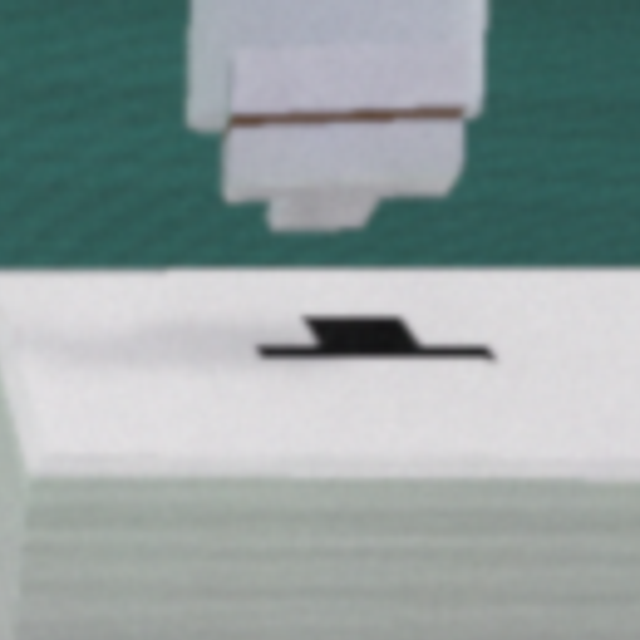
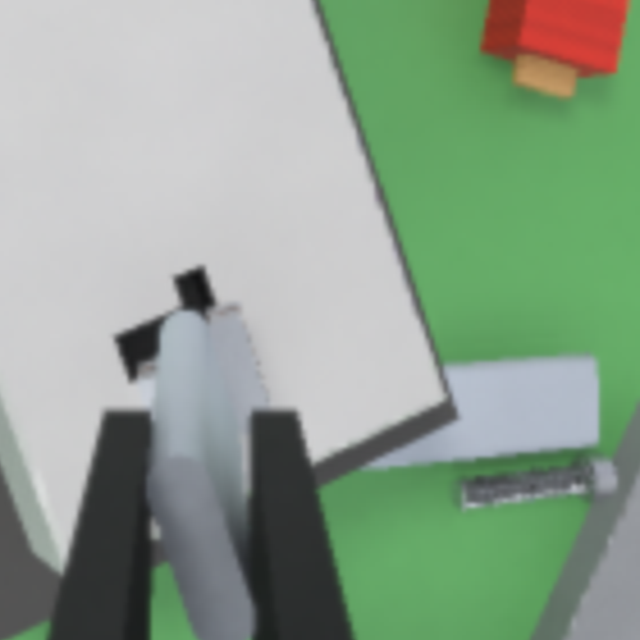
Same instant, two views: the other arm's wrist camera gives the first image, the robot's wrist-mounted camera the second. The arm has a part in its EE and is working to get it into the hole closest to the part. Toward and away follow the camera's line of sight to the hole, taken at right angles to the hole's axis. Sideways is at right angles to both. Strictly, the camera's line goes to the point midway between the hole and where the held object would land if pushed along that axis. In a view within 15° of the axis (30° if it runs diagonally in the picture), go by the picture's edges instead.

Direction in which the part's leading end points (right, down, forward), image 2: [0.00, -0.15, 0.99]
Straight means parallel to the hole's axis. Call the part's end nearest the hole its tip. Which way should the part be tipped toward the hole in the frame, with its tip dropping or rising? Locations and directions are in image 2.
dropping
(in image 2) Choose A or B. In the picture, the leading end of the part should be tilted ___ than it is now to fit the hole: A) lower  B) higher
A
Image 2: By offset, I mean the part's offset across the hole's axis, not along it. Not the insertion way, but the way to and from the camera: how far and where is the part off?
1.5 mm too far from the camera
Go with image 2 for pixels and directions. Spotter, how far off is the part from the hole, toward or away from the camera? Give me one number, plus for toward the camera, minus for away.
-1.5 mm
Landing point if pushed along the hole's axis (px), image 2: (177, 361)
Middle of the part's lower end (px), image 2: (200, 368)
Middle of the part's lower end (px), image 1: (329, 207)
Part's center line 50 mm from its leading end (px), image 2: (200, 510)
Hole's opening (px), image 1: (364, 336)
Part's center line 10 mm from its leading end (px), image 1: (334, 57)
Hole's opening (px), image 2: (172, 338)
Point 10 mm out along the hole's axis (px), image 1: (382, 186)
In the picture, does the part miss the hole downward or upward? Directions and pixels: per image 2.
It misses downward in the picture.
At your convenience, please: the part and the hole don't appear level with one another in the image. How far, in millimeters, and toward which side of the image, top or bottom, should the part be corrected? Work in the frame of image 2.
Toward the top, 2.8 mm
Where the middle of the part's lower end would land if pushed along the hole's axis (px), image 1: (314, 335)
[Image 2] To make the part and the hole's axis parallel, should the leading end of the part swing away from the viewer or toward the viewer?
Toward
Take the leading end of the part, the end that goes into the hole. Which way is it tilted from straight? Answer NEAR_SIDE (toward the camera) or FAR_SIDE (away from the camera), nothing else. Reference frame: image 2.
FAR_SIDE
